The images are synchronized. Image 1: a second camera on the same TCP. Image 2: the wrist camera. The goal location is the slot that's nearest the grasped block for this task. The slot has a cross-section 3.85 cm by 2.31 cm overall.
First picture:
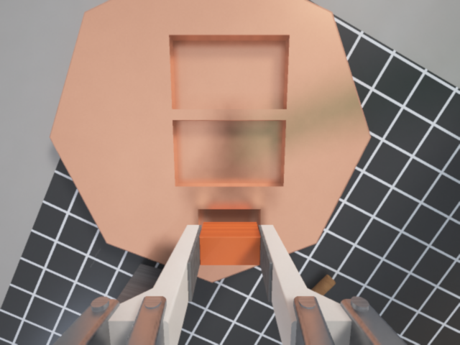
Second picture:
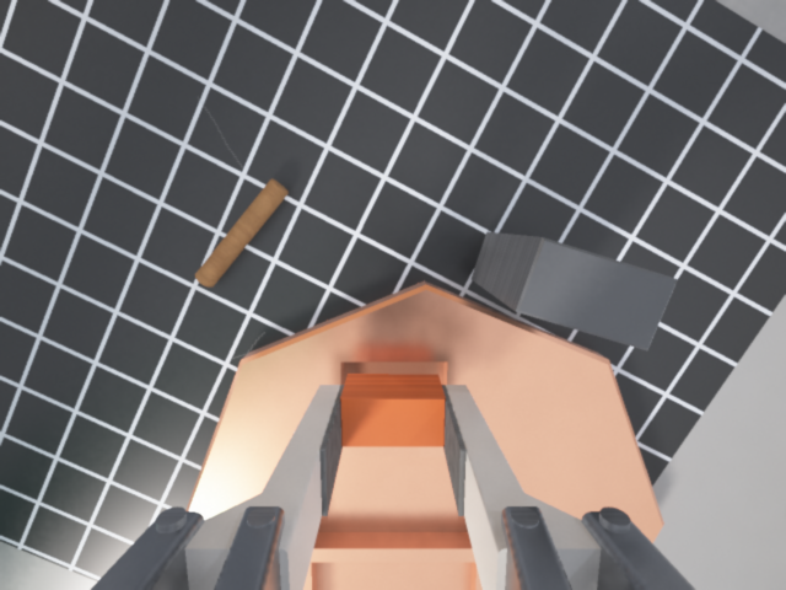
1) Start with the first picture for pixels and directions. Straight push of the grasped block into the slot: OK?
Yes. It's lined up and straight, so guide it straight in.
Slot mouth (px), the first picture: (229, 226)
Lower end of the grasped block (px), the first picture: (229, 234)
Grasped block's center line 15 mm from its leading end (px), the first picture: (230, 246)
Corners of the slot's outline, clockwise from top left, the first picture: (198, 208), (260, 208), (259, 244), (198, 244)
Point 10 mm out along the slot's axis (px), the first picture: (229, 233)
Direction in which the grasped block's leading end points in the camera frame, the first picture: [0.00, -0.17, 0.98]
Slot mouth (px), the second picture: (394, 392)
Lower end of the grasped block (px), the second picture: (393, 395)
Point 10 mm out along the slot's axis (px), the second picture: (394, 404)
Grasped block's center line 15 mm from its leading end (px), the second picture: (392, 415)
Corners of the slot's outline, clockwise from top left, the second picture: (340, 362), (447, 362), (446, 421), (341, 421)
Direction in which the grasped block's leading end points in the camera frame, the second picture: [0.00, -0.17, 0.99]
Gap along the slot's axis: 0.69 cm
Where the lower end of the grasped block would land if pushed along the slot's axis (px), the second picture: (393, 387)
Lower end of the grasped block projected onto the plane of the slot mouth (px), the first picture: (229, 229)
